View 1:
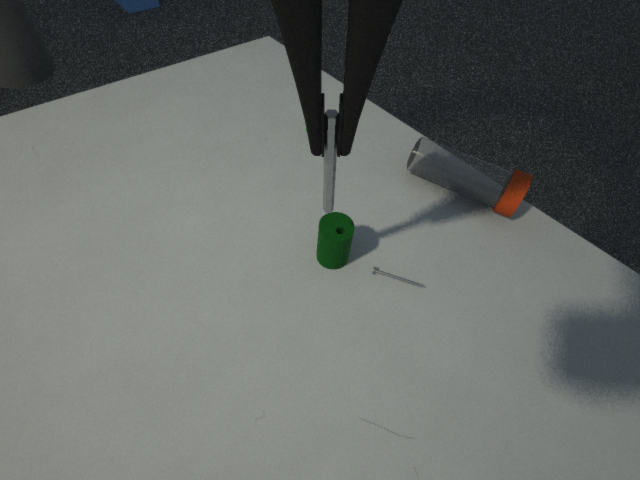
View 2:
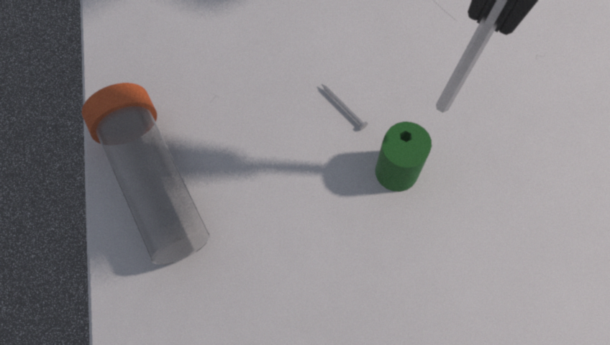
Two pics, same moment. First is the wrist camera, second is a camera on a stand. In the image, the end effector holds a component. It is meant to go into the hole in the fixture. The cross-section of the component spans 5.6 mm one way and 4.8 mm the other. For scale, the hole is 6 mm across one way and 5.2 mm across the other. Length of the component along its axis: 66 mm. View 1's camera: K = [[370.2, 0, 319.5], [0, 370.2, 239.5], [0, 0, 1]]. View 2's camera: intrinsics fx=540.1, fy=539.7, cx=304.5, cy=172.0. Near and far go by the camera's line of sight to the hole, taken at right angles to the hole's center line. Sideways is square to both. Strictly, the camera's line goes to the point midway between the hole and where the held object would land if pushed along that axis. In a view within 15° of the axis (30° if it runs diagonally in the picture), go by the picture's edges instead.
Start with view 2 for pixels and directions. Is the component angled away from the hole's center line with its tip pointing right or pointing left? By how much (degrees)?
4 degrees left

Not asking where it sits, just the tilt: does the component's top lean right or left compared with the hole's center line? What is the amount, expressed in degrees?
4 degrees right

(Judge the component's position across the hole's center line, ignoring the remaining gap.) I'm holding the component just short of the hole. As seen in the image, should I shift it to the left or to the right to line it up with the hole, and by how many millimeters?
To the left, 9.7 mm

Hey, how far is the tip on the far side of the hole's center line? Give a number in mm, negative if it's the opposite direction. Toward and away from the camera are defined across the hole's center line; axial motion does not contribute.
4.9

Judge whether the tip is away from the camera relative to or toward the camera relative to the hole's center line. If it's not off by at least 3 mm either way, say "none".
Away

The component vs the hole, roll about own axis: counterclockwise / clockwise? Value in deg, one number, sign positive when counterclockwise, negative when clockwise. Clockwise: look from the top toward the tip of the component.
0

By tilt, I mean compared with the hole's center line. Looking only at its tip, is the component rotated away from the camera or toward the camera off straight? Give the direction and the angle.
Toward the camera, 9°

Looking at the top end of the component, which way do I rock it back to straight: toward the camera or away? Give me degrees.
Toward the camera, 9°
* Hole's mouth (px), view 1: [340, 230]
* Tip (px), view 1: [328, 209]
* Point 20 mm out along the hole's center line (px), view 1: [343, 207]
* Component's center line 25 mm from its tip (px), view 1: [329, 180]
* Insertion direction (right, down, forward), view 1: [-0.06, 0.62, 0.79]
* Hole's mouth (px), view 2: [405, 136]
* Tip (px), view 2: [441, 107]
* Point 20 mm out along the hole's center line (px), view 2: [413, 114]
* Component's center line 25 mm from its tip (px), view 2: [464, 67]
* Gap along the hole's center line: 24.2 mm
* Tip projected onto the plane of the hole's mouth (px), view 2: [429, 135]
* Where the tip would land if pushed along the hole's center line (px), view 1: [325, 237]
